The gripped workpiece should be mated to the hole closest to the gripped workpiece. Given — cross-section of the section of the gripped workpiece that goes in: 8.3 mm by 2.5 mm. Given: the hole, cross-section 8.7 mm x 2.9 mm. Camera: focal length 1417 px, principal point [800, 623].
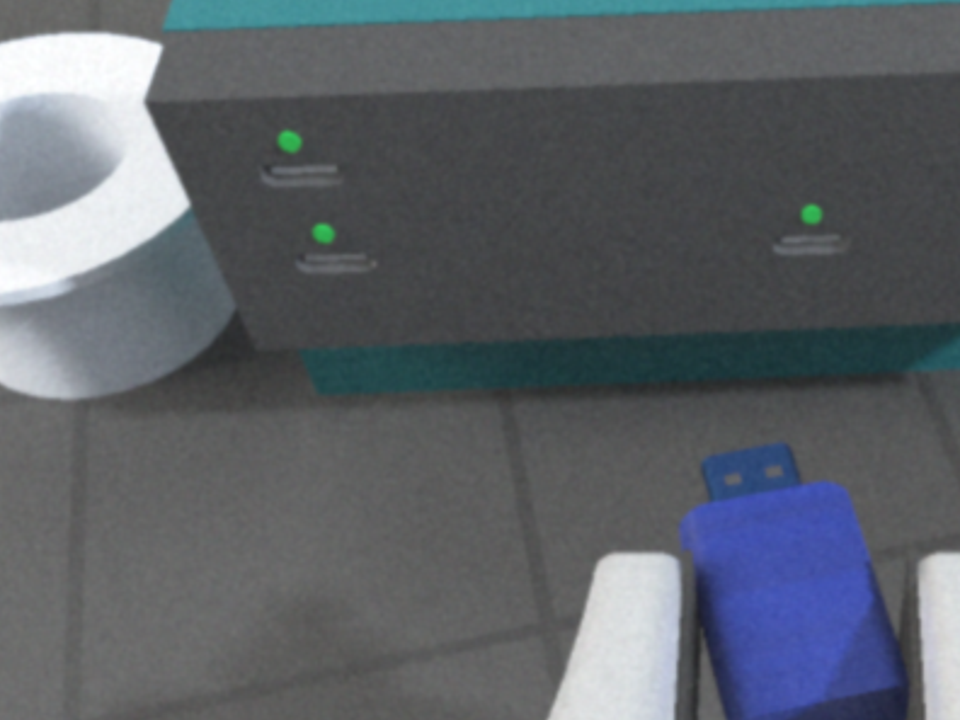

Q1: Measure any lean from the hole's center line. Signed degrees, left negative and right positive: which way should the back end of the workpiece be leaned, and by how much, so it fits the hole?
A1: -11.1°
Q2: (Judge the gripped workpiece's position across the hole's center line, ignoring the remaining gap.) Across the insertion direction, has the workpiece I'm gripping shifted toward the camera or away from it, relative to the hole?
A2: It has shifted toward the camera.
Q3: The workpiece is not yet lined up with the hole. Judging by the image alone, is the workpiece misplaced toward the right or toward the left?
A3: Toward the left
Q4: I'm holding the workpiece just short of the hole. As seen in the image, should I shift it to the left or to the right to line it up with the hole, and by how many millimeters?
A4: To the right, 8 mm
